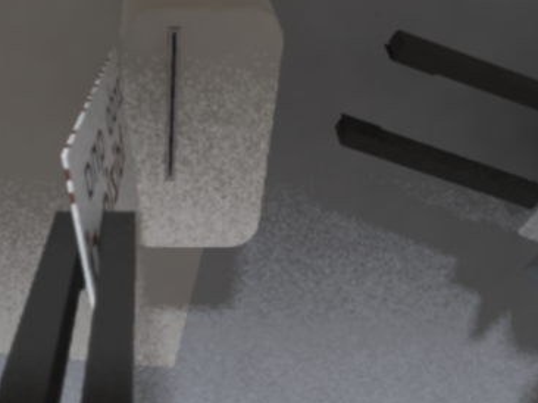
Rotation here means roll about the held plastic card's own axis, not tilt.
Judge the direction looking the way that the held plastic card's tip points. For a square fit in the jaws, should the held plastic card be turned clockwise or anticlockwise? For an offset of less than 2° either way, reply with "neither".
clockwise
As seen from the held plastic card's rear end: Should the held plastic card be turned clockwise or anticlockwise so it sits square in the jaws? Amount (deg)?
8° clockwise
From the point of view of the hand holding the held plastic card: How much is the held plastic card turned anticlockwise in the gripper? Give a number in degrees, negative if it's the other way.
8
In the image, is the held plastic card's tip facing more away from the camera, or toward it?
away
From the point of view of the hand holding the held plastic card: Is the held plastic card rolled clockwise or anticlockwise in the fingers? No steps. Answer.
anticlockwise
